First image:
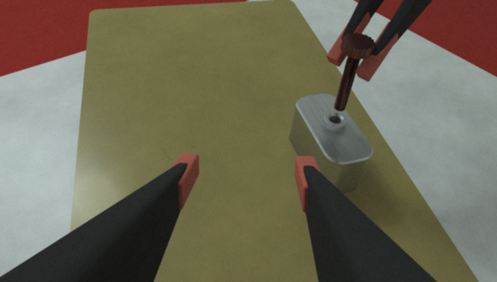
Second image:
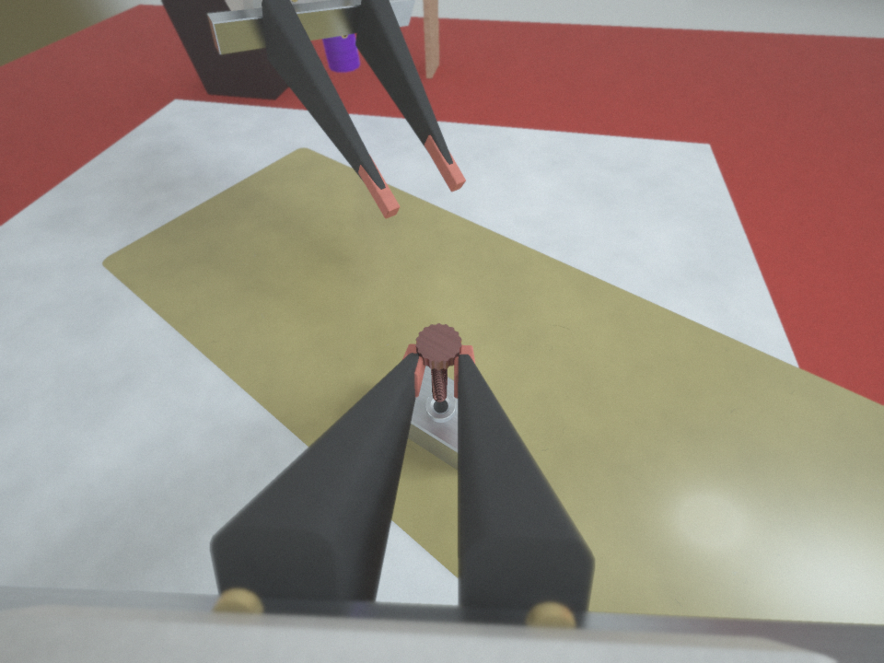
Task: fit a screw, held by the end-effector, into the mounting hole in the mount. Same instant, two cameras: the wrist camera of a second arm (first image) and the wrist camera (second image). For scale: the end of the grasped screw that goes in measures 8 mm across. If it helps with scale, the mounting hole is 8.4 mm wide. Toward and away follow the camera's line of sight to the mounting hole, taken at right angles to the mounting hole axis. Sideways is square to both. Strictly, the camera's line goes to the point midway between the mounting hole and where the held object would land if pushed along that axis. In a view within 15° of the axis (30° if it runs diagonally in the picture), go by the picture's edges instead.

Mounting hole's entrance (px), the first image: (335, 118)
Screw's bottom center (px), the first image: (339, 108)
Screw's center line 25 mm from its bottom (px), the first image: (347, 78)
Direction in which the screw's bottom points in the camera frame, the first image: [-0.05, 0.69, 0.72]
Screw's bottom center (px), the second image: (439, 395)
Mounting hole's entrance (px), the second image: (440, 404)
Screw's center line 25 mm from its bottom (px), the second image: (439, 373)
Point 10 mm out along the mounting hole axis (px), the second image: (440, 397)
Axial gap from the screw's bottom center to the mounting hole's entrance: 1.04 cm
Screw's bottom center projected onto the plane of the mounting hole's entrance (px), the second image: (440, 403)
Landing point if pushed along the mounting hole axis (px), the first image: (335, 119)
